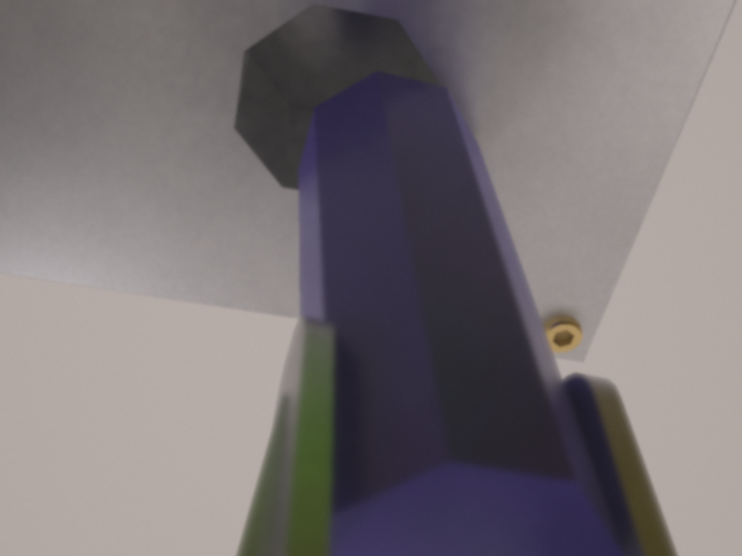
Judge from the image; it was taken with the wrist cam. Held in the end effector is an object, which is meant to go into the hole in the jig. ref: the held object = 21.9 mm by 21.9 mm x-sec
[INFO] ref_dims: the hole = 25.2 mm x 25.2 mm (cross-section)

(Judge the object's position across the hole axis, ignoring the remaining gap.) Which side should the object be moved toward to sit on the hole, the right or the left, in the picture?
left
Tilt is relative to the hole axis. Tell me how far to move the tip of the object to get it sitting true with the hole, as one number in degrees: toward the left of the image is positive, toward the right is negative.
-2°
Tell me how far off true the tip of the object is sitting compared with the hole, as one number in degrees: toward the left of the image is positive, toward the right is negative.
2°
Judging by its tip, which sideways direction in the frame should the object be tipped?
Right
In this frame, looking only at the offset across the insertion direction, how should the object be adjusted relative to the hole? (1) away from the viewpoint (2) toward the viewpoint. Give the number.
2
